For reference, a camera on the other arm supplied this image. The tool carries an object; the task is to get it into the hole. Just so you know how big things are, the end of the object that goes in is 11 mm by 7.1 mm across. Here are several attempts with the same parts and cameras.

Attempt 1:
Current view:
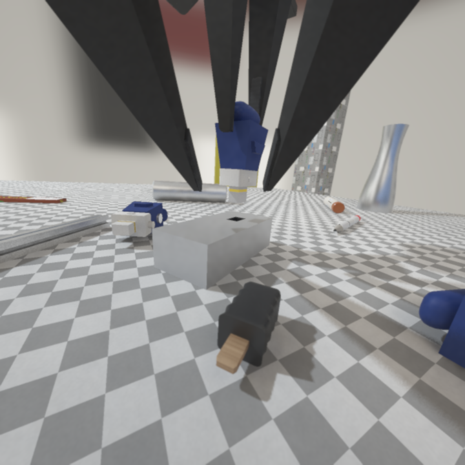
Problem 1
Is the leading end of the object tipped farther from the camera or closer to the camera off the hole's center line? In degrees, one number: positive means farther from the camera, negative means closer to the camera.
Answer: 0
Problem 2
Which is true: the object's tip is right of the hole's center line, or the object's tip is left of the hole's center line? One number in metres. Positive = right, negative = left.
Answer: 0.000
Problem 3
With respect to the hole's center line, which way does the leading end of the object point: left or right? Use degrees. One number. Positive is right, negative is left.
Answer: 0
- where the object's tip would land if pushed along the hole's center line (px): [236, 218]

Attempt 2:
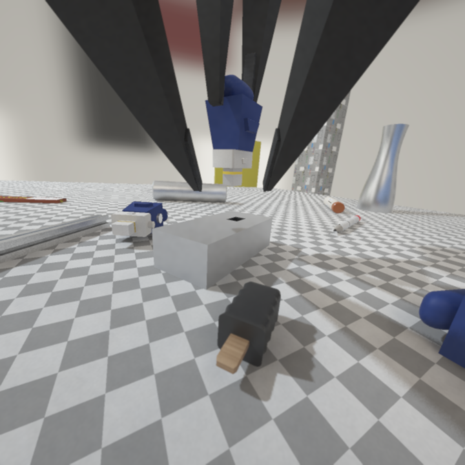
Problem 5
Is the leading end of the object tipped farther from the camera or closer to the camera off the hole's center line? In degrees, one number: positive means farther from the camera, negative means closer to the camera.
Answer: +2
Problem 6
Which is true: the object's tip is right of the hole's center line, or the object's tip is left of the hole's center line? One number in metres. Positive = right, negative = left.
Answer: -0.004
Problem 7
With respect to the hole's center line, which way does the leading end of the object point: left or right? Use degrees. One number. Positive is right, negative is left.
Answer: +2
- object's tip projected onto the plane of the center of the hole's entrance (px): [230, 219]

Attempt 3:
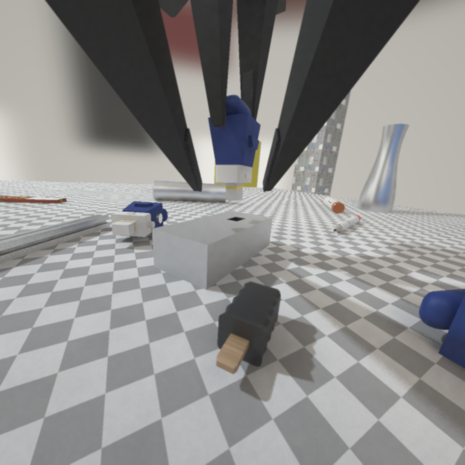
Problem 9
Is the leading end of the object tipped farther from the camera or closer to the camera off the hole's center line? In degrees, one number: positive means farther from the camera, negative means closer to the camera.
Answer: -1
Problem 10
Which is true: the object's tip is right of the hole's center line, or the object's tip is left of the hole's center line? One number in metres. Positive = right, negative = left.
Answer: -0.002
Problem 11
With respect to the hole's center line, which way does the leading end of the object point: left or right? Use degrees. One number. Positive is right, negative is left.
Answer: +3
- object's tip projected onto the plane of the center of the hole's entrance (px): [232, 220]
